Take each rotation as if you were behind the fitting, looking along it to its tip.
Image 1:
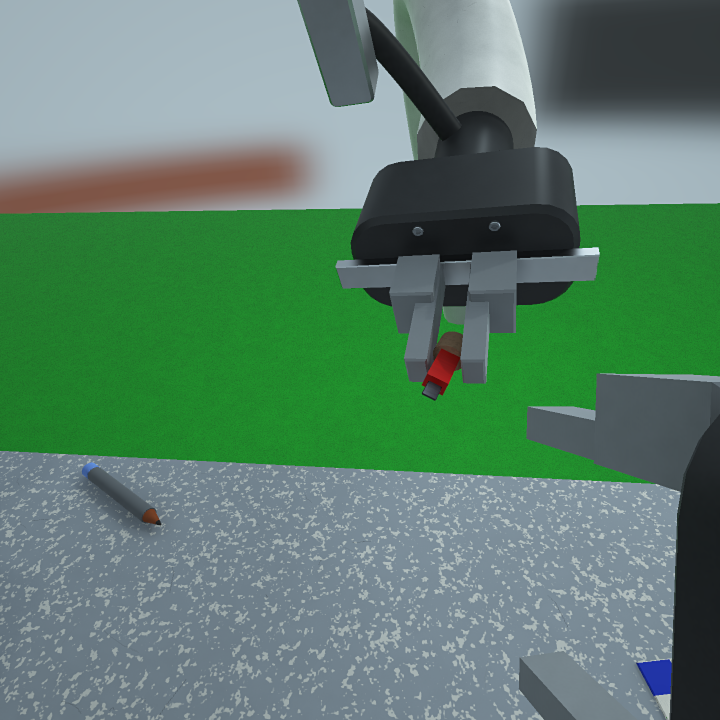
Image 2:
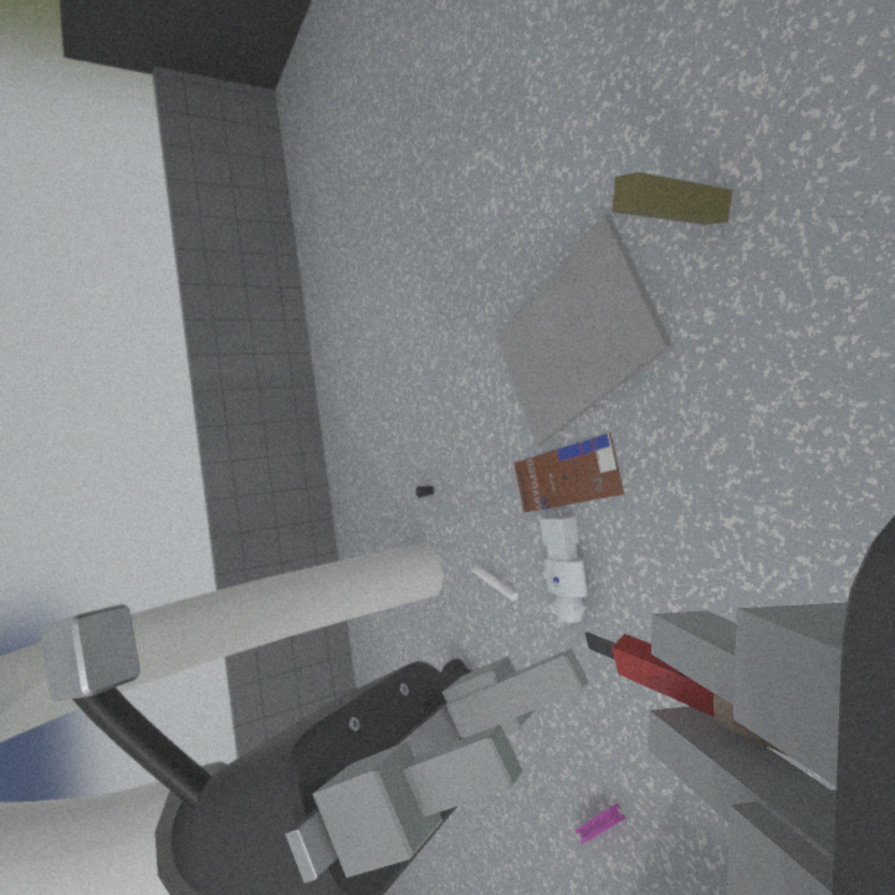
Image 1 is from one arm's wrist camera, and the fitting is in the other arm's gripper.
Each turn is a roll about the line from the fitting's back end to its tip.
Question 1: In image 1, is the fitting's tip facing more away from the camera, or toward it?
Toward

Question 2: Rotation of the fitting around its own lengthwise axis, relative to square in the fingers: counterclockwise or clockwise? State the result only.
Counterclockwise

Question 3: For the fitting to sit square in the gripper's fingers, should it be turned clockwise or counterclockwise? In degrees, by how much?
Clockwise, 26°
